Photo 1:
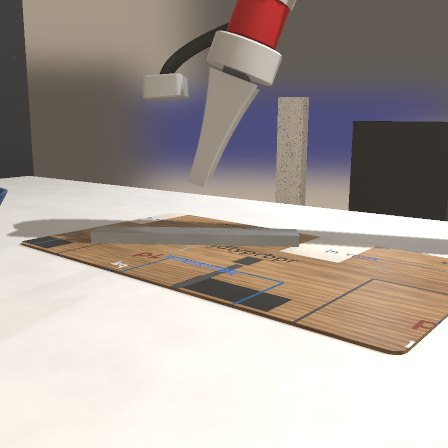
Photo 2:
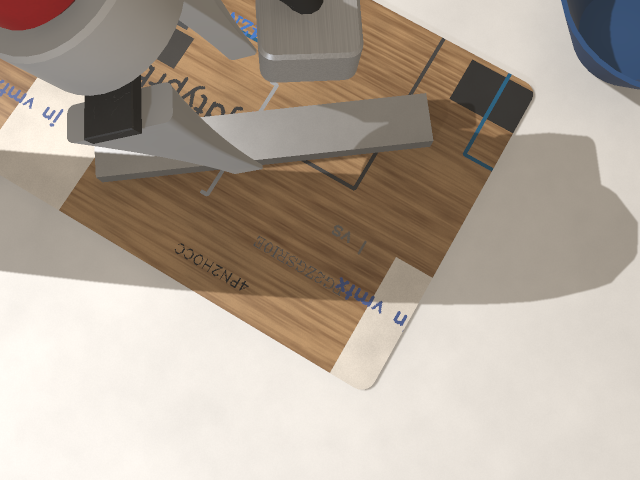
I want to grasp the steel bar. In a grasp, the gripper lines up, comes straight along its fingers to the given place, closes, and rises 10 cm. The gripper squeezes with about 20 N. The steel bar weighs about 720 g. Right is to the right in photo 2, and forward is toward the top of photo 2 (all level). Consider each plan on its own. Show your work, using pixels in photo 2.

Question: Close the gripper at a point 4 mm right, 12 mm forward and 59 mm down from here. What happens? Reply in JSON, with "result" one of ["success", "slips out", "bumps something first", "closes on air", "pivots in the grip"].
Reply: Open fingertips: [261, 82] and [266, 176]
Their height above the table: 8 mm
Way in: clear.
The fingers overlap it by 8 mm from their tips.
Width at the pads: 34 mm
Once gripped, the pads press on it head-on.
Weight: about 720 g
Center of mass: [264, 137]
The pads can hold that.
Answer: {"result": "success"}

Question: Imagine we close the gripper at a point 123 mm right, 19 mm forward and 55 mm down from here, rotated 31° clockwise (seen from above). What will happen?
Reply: Open fingertips: [419, 159] and [461, 75]
Their height above the table: 12 mm
Way in: clear.
The fingers overlap it by 3 mm from their tips.
They meet a corner or a slope.
That's too steep for friction to hold.
Answer: It slips out as the fingers close.

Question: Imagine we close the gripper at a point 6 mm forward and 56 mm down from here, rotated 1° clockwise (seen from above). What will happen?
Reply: Open fingertips: [255, 89] and [258, 184]
Their height above the table: 11 mm
Way in: clear.
The fingers overlap it by 5 mm from their tips.
Width at the pads: 34 mm
Once gripped, the pads press on it about 5° from head-on.
Weight: about 720 g
Center of mass: [264, 137]
The pads can hold that.
Answer: It's held firmly, and lifts cleanly.
